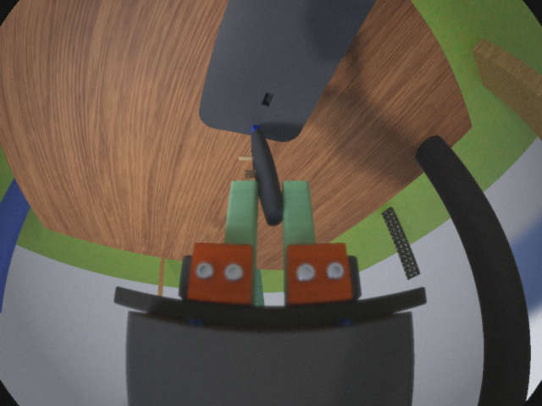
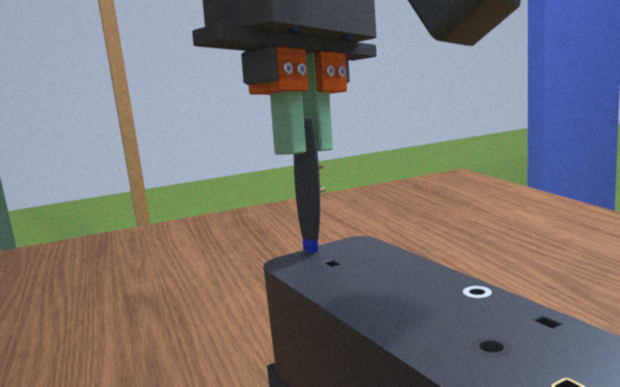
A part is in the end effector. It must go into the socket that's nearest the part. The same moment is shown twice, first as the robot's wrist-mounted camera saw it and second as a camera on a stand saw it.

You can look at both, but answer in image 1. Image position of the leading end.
(255, 130)

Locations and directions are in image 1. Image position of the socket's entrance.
(268, 100)

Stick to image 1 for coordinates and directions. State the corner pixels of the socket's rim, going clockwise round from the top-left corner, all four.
(266, 93), (274, 95), (269, 106), (261, 104)

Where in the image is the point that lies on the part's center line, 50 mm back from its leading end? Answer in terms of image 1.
(270, 195)

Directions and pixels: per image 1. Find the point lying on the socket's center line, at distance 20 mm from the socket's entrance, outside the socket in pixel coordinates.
(273, 119)

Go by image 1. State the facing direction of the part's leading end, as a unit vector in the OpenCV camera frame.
[-0.16, -0.74, 0.65]

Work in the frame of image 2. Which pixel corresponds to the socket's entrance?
(332, 263)

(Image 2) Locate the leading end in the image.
(310, 250)

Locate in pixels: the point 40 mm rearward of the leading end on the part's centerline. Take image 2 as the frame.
(306, 166)

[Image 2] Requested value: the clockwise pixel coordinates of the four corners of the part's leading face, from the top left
(303, 249), (309, 247), (318, 251), (312, 253)

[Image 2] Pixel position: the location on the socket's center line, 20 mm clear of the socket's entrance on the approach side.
(328, 218)

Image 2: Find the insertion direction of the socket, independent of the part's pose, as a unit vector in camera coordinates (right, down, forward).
[0.09, 0.97, 0.24]

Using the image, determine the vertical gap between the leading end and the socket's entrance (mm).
0.5 mm

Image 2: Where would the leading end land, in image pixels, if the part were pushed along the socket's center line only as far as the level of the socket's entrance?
(310, 251)

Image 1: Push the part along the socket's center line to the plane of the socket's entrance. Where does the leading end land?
(255, 129)

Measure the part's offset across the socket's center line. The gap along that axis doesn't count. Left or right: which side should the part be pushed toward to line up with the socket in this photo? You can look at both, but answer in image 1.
right

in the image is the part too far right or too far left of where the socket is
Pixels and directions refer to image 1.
too far left

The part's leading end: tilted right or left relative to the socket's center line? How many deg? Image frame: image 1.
Left, 2.7°

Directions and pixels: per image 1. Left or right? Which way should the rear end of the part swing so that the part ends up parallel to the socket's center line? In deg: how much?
Left, 2.7°

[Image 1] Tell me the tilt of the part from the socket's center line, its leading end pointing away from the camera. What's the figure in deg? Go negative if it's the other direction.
4.5

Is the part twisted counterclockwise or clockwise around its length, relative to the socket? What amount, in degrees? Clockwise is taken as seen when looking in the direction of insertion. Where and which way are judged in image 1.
Counterclockwise, 11.5°

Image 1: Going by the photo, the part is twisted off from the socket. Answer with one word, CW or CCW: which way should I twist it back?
CW

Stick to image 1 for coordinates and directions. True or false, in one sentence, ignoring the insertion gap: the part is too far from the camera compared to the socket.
True, it is too far from the camera.

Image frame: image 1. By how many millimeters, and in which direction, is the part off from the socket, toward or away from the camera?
16.5 mm away from the camera

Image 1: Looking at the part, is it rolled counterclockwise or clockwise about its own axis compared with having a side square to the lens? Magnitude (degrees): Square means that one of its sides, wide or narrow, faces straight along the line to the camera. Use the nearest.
Clockwise, 17.1°

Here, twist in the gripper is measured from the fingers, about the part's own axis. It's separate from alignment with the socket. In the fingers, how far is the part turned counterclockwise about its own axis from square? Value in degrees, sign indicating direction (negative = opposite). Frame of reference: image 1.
-8.7
